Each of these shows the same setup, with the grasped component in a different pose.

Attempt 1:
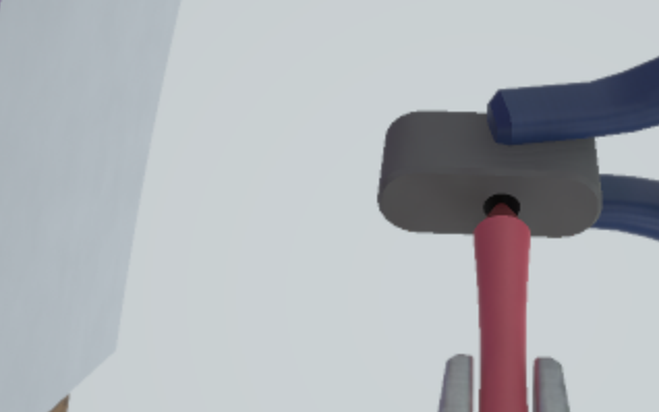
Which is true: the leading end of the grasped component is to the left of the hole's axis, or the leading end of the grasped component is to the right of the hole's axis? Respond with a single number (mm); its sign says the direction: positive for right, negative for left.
0.0
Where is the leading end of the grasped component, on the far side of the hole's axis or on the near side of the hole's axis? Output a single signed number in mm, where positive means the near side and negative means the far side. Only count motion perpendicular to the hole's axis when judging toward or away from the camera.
0.0
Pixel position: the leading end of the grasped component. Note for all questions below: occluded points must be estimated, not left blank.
(501, 209)

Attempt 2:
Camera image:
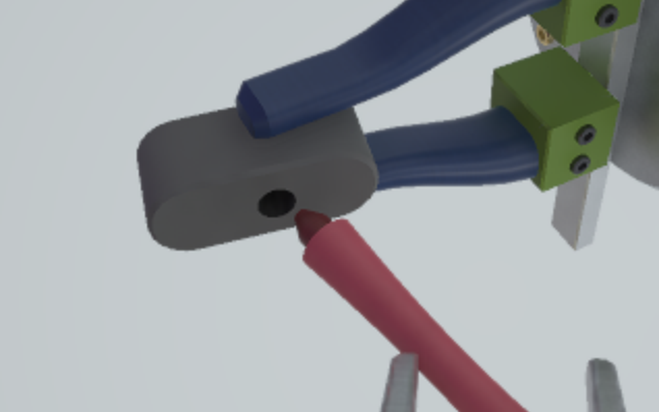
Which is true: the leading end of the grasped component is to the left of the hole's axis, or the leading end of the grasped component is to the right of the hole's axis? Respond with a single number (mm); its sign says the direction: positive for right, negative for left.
3.0
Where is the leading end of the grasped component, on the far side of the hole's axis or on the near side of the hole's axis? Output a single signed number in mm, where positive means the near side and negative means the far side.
0.1
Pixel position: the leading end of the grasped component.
(300, 214)

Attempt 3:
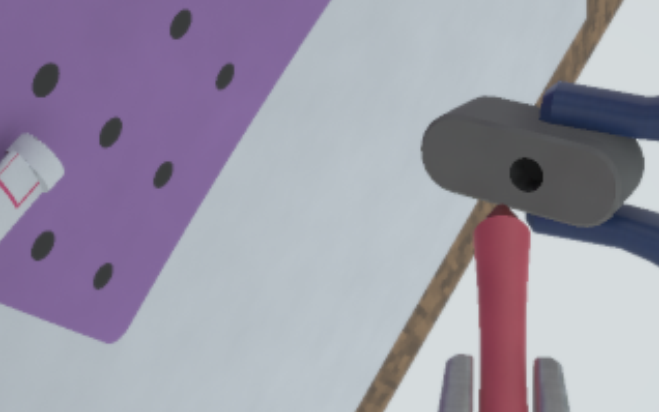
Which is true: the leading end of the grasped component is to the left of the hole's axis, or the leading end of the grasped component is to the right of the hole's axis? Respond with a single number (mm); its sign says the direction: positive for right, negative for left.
-0.9
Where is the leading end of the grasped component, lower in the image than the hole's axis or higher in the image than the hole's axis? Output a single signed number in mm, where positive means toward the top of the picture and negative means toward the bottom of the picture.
-3.4
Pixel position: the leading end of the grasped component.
(501, 209)

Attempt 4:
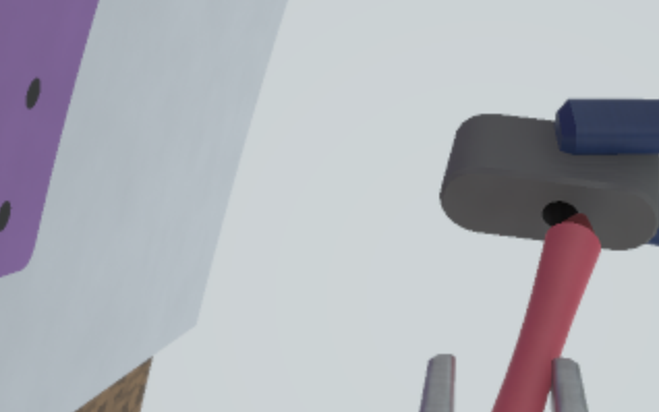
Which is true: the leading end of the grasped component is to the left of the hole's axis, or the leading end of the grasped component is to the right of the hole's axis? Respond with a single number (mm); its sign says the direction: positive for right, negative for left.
3.5
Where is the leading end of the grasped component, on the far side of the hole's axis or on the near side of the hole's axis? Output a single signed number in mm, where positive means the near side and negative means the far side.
1.4
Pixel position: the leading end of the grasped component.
(581, 218)

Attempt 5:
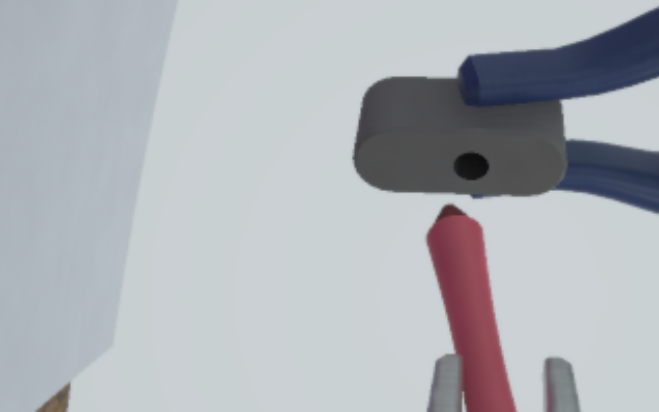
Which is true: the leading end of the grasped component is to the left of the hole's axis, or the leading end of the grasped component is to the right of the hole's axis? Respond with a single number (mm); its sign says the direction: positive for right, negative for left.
-3.5
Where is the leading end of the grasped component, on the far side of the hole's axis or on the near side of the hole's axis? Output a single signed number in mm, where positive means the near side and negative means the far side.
0.2
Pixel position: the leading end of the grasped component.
(449, 209)

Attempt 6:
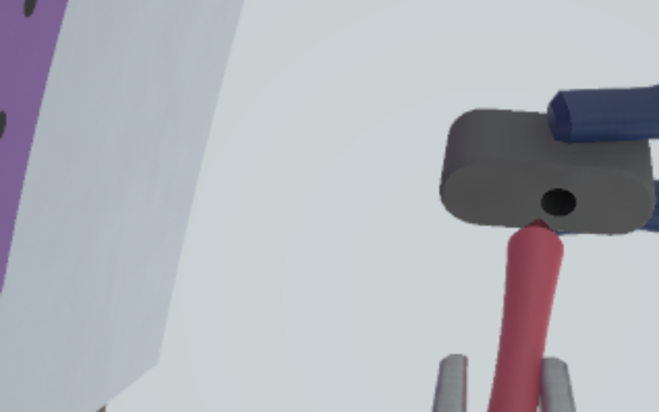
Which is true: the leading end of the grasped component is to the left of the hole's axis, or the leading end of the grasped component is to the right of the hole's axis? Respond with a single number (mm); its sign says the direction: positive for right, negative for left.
-3.2
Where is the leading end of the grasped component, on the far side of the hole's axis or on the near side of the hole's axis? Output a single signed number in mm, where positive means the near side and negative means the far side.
0.3
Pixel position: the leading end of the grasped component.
(539, 224)

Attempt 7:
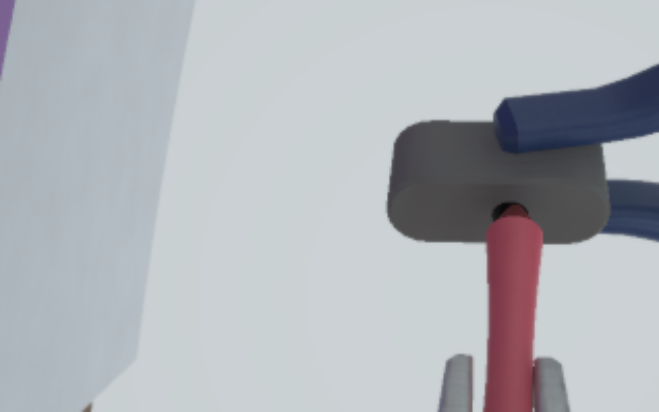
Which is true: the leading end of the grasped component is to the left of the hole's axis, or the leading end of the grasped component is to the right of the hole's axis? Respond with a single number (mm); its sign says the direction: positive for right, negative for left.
0.9
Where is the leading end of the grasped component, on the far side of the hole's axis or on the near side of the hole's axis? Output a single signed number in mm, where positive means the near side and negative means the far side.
1.4
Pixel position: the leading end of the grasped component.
(515, 210)

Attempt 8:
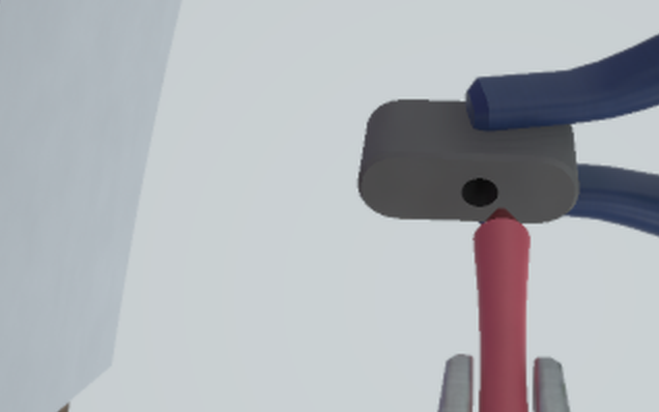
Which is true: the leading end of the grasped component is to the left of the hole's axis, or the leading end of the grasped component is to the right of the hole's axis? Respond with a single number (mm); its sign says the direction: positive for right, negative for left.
3.6
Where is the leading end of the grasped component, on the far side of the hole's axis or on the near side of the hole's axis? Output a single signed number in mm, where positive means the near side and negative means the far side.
-1.1
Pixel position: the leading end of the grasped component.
(501, 213)
